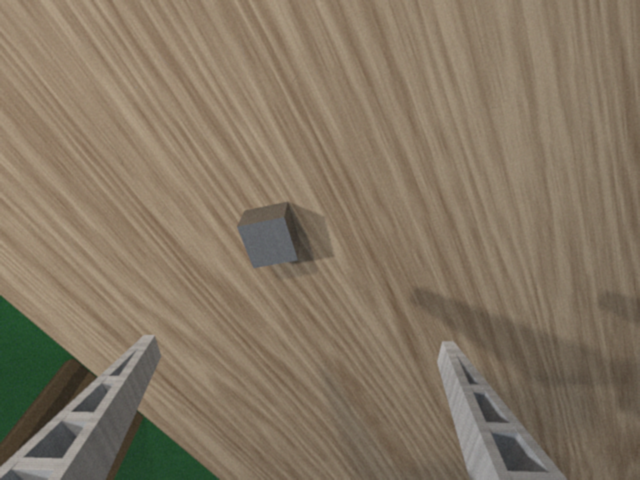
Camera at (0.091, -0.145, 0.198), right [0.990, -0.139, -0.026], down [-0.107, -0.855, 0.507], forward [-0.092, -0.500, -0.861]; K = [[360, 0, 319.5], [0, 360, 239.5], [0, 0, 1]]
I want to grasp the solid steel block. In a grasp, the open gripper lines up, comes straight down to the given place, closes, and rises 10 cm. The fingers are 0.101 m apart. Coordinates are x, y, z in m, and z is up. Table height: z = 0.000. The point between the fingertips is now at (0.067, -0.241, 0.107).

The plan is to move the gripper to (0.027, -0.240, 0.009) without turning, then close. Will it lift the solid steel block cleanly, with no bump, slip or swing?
Yes.

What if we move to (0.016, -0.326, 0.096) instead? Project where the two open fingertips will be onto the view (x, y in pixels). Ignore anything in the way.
(131, 453) and (326, 458)
